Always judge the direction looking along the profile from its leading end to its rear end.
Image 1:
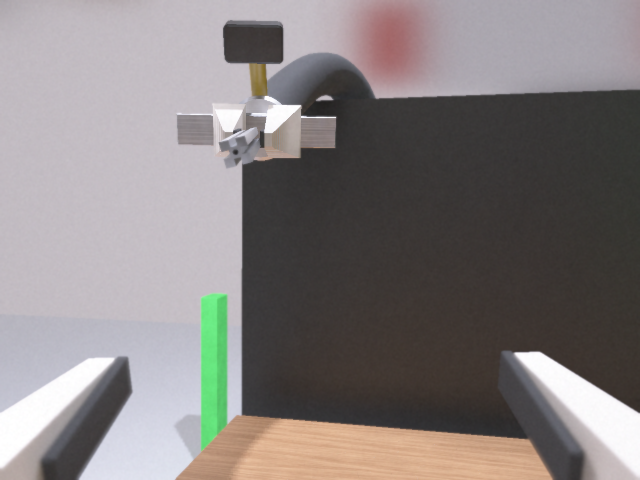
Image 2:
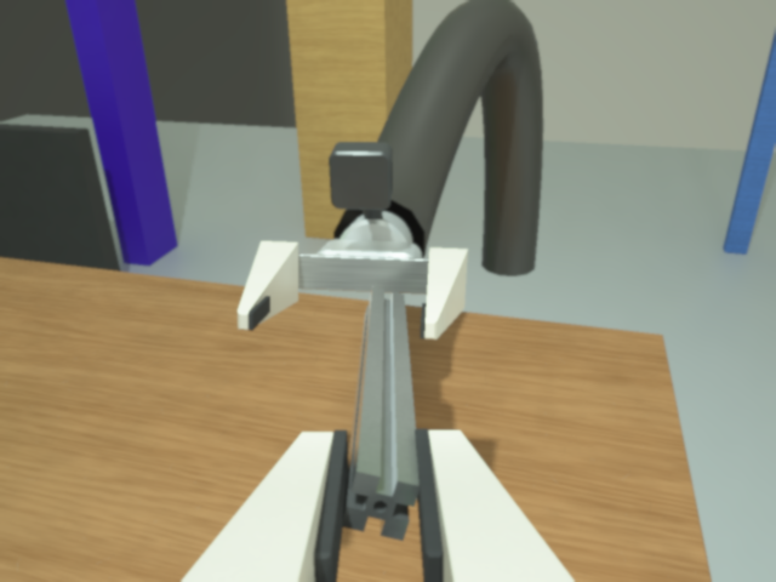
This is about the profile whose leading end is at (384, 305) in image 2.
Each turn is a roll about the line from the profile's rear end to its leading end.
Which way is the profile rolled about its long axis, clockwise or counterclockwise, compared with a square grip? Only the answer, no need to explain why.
Counterclockwise
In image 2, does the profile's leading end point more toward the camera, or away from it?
Away
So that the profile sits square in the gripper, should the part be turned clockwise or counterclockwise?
Clockwise
